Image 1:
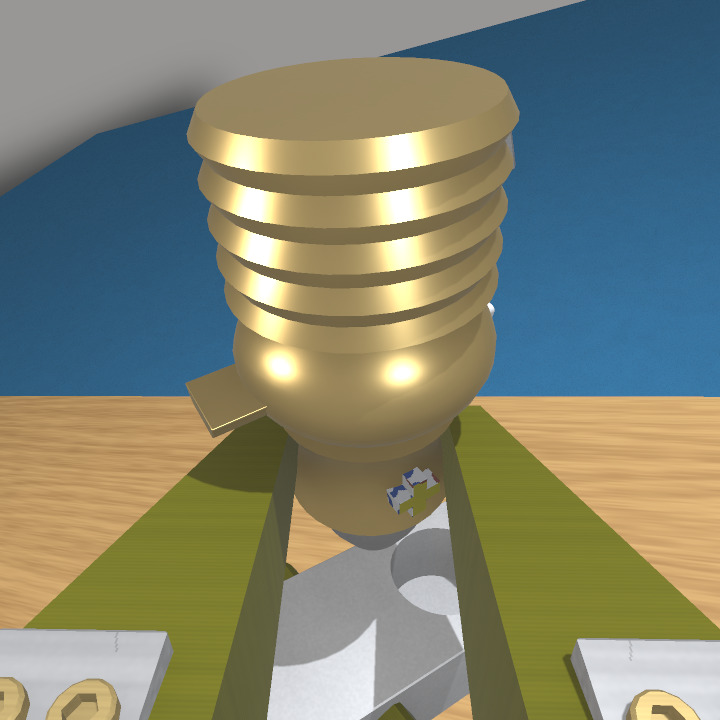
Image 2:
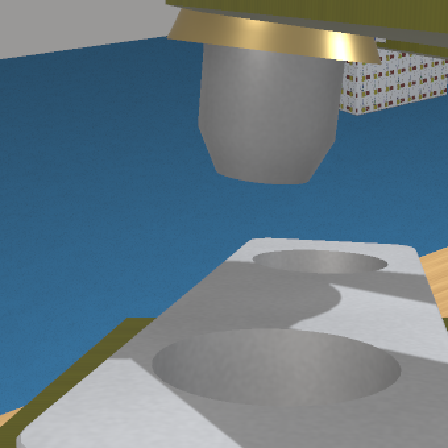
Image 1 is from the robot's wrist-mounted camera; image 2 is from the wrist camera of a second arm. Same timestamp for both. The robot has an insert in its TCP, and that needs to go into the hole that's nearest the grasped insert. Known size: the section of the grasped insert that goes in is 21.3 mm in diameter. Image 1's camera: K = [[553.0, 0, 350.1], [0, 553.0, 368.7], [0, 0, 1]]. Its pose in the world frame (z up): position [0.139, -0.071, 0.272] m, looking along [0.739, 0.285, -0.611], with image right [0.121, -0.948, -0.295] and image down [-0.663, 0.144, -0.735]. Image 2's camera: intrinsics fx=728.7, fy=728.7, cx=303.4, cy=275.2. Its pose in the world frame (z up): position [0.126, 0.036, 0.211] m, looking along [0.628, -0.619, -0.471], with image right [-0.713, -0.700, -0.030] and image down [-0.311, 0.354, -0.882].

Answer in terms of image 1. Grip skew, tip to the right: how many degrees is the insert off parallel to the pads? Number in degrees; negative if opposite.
2.1
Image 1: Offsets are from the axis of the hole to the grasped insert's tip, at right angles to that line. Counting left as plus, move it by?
-16 mm
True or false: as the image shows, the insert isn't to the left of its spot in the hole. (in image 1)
False
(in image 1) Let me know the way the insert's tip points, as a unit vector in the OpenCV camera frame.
[0.06, 0.77, 0.64]
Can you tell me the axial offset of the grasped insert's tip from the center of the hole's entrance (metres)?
0.016
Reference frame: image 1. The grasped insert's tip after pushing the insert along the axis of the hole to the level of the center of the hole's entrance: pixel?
(373, 566)
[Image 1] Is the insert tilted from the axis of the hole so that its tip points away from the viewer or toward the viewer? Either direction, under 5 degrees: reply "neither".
Away
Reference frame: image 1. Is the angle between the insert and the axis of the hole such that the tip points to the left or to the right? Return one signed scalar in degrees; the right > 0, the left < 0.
1.3
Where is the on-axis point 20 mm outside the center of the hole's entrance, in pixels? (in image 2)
(325, 147)
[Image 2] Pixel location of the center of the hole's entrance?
(320, 260)
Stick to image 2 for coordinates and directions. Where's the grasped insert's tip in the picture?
(262, 174)
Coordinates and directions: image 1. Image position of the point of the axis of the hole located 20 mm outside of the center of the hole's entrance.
(448, 508)
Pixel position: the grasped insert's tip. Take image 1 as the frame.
(373, 521)
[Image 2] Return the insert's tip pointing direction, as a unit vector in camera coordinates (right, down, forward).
[-0.12, 0.95, 0.29]
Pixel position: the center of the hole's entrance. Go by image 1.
(441, 568)
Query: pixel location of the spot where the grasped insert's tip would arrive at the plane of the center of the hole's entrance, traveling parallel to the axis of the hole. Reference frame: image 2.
(260, 271)
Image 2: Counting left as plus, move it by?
-10 mm
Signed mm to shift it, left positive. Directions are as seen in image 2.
-10 mm
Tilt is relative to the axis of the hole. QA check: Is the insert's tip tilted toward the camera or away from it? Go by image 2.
The tip is tilted 6.2° away from the camera.
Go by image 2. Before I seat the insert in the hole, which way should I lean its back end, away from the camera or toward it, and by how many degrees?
Away from the camera, by 6.2 degrees.
